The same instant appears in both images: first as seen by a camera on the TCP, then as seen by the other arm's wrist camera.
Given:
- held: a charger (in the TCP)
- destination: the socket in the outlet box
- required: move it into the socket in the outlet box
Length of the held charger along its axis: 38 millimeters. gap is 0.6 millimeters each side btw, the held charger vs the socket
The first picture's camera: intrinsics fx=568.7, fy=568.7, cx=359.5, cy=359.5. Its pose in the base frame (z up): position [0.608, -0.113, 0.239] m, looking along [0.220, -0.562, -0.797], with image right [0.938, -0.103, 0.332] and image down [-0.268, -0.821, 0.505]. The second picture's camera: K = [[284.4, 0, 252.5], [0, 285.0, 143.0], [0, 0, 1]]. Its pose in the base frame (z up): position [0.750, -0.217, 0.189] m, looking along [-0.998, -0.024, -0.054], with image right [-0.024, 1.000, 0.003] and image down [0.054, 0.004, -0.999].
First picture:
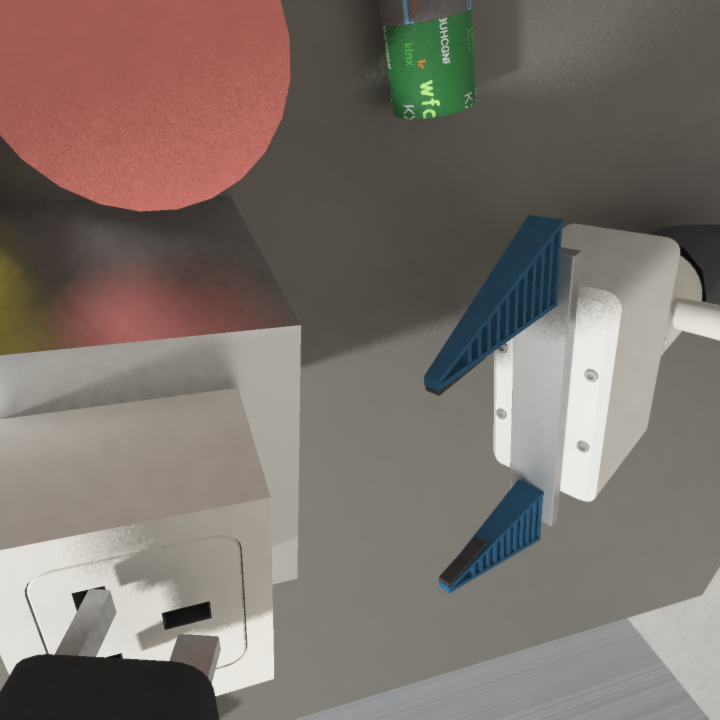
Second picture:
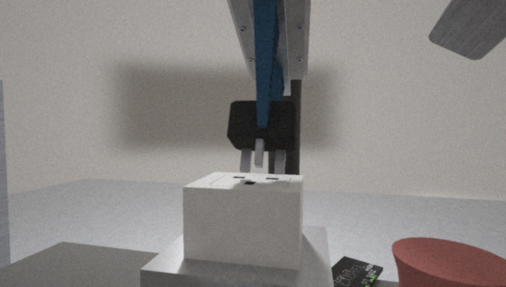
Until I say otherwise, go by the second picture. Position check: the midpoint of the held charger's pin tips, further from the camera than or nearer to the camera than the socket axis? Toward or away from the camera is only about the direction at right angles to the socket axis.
nearer
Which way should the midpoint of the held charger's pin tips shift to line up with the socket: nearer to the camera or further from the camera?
further
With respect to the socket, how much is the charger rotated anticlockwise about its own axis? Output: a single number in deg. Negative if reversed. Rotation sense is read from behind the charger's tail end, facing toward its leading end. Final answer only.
2
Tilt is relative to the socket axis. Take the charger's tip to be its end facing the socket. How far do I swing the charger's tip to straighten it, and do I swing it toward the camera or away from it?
21°, away from the camera
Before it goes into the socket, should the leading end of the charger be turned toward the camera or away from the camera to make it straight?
away
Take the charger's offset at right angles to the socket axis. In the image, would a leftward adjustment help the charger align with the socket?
Yes
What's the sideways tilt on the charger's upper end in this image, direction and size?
Right, 4°
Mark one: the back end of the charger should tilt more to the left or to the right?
left
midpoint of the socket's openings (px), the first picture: (150, 624)
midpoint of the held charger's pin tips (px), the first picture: (162, 637)
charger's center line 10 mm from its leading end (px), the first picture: (144, 688)
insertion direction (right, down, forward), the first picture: [-0.33, -0.50, 0.80]
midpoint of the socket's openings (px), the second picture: (252, 180)
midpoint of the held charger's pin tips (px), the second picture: (260, 169)
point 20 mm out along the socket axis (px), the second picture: (252, 148)
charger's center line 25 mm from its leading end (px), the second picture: (263, 130)
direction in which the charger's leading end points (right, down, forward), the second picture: [-0.09, 0.95, -0.31]
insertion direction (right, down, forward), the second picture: [0.00, 1.00, 0.05]
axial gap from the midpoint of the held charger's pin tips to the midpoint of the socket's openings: 7.3 mm
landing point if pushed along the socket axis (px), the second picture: (259, 181)
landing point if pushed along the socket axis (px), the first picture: (160, 606)
